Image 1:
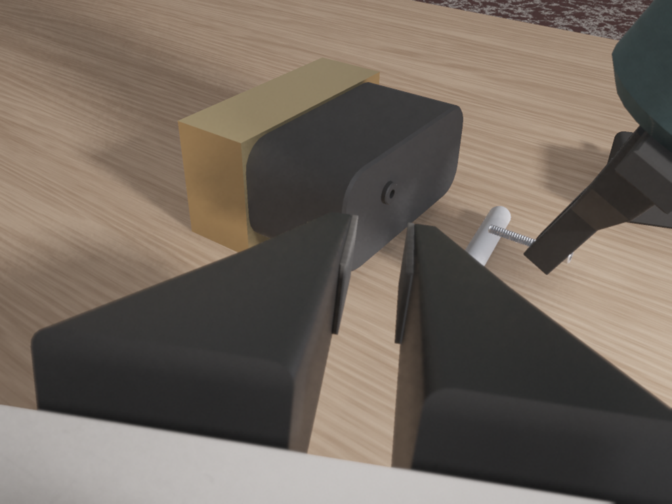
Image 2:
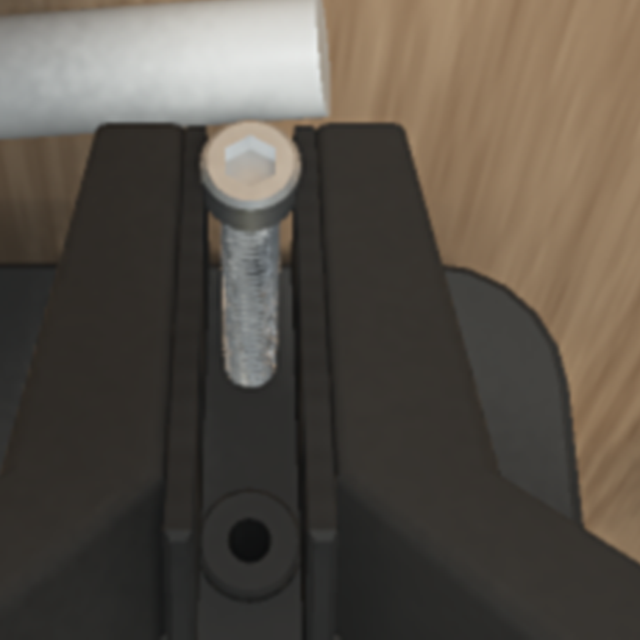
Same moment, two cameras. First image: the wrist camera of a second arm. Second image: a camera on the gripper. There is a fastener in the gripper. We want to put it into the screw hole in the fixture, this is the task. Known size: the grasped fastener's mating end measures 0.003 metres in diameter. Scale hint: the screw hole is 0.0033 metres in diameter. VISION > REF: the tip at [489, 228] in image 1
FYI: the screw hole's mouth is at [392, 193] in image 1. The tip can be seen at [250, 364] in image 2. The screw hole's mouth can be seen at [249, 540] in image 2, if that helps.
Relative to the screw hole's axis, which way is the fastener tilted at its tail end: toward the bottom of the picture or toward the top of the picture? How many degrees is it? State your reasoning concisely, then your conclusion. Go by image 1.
Tip at [489, 228]
20 mm back along its center line: [552, 250]
If it were straight, that would be at [552, 250]
The difference has a component of 0.0 px toward the top of the picture
At about 3.38 px/mm, that's 0.0 / 3.38 = 0.0 mm
Its tail end leans asin(0.0 / 20) = 0° that way
Answer: 0°
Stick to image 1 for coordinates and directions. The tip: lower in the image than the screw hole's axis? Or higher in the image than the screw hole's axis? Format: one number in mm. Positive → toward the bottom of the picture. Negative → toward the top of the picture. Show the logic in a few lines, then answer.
Tip at [489, 228], screw hole at [392, 193]
Gap along the axis ≈ 35.7 mm
Pushed straight in, it lands at [392, 194]
Its miss has a component of 0.1 px toward the bottom of the picture
Scale that way ≈ 2.99 px/mm
Offset = 0.1 / 2.99 = 0.0 mm
Answer: 0.0
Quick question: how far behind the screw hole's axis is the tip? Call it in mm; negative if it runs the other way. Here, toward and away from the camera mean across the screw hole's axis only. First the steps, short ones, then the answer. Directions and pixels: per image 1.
Image 1: tip at [489, 228], screw hole at [392, 193]
Image 2: tip at [250, 364], screw hole at [249, 540]
Let g be the gap along the axis, d the offset away from image 1's camera, and s the offset downward in image 1
s ≈ 0.0 mm
In image 1 it looks 32.3 mm out along the axis: 0.9 g + 0.43 d = 32.3
In image 2 it looks 0.1 mm across the axis (right is positive): -0.84 d + 0.55 s = 0.1
Solving: g = 35.9 mm, d = -0.1 mm
Answer: -0.1
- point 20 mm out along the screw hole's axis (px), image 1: [445, 212]
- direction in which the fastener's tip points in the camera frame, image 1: [-0.82, -0.34, 0.47]
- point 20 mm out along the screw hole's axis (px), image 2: [249, 452]
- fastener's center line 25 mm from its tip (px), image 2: [250, 168]
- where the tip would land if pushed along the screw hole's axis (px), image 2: [250, 540]
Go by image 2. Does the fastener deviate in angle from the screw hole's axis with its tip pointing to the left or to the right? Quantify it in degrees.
0°
